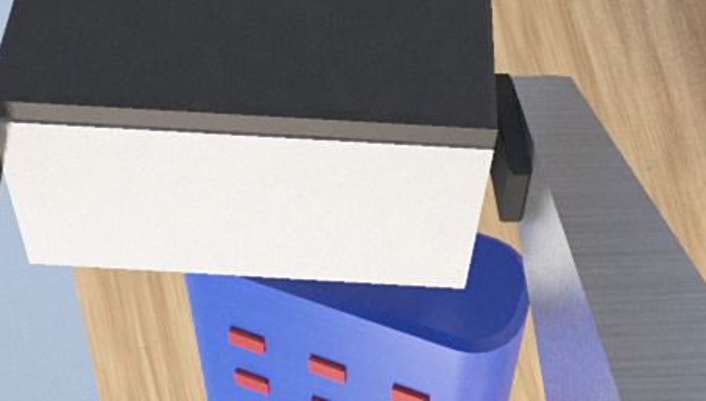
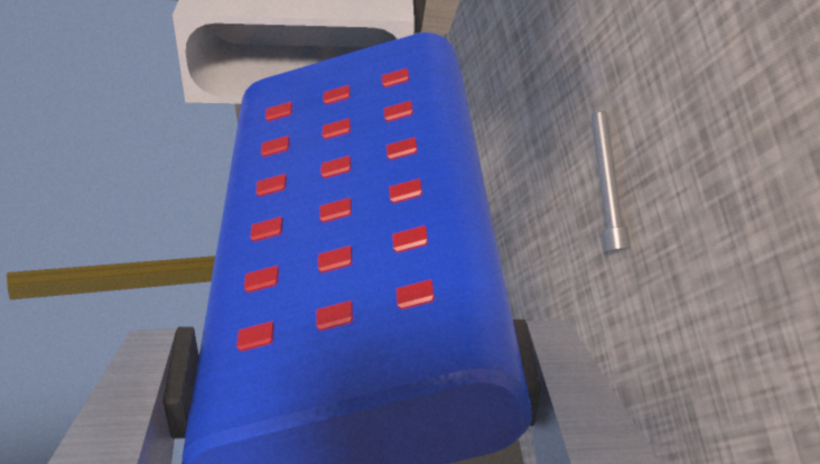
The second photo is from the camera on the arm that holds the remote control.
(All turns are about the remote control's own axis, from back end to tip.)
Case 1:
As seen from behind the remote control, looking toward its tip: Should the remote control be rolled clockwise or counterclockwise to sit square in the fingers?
clockwise

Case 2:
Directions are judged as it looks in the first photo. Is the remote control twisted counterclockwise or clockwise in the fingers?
clockwise

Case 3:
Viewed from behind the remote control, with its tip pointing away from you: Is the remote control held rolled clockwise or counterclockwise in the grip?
counterclockwise

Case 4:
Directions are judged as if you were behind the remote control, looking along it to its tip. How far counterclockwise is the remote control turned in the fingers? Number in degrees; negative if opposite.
18

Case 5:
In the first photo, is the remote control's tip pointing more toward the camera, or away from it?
toward
